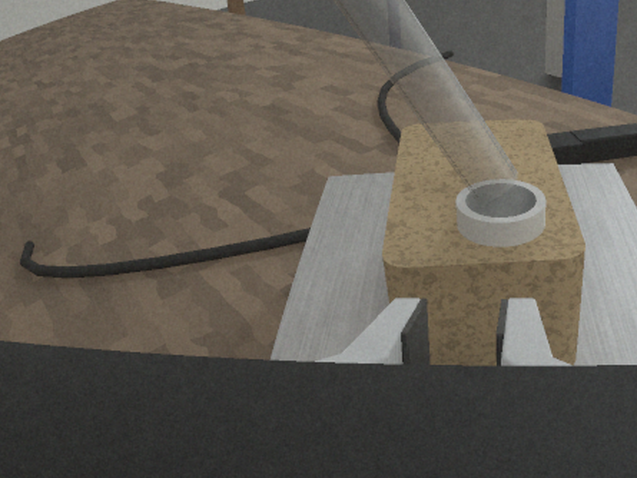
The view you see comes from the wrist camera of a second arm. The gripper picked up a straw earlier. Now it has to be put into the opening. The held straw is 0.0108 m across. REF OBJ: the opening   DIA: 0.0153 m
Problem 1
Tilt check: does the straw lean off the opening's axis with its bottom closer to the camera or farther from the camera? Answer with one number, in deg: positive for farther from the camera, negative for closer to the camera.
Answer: 5

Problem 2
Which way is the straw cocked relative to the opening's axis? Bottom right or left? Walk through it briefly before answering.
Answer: Bottom at [495, 184]
30 mm back along its center line: [419, 72]
If it were straight, that would be at [494, 49]
The difference has a component of 75.2 px left
At about 5.15 px/mm, that's 75.2 / 5.15 = 14.6 mm
Its tail end leans asin(14.6 / 30) = 29° that way, so its bottom points right
=> right

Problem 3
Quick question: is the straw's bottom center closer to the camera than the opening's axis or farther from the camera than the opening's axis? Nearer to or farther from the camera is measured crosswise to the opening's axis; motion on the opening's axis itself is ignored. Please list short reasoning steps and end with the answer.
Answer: Bottom at [495, 184], opening at [500, 199]
Gap along the axis ≈ 2.8 mm
Pushed straight in, it lands at [495, 195]
Its miss has a component of 3.7 px farther from the camera
Scale that way ≈ 2.22 px/mm
Offset = 3.7 / 2.22 = 1.7 mm
=> farther
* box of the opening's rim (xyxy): [465, 183, 536, 217]
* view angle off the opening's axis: 61°
